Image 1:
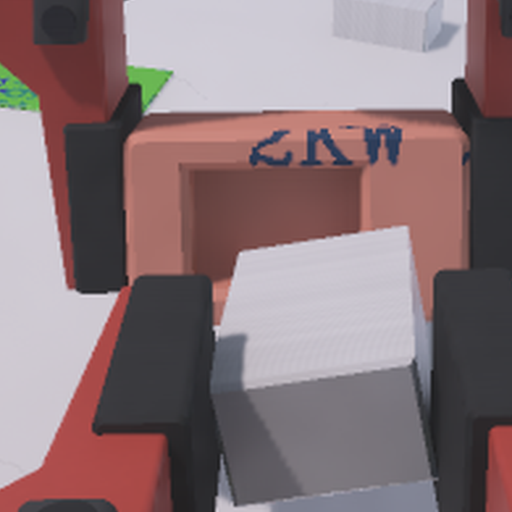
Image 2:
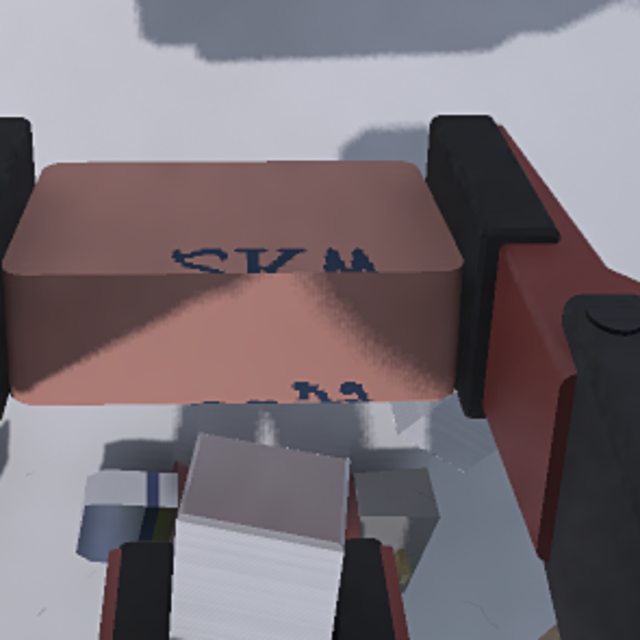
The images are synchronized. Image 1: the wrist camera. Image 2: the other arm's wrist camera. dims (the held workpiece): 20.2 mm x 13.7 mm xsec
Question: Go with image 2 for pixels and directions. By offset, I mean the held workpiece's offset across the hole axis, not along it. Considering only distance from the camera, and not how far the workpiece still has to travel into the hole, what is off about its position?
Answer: It is too far from the camera
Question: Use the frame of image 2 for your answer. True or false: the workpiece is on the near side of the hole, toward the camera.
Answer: False
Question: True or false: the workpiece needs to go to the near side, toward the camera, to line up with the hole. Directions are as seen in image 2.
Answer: True
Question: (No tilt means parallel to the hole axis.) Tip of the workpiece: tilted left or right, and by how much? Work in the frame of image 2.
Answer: Right by 3.6°
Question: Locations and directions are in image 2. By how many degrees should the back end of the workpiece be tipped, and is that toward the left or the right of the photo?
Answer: 3.6°, toward the right.
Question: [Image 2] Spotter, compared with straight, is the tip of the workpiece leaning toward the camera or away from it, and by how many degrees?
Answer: Toward the camera, 7.8°
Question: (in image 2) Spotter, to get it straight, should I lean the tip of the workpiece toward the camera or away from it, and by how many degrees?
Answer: Away from the camera, 7.8°
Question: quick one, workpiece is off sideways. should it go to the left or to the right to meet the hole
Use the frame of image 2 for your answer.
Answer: to the left
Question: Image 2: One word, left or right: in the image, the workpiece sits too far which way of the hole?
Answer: right
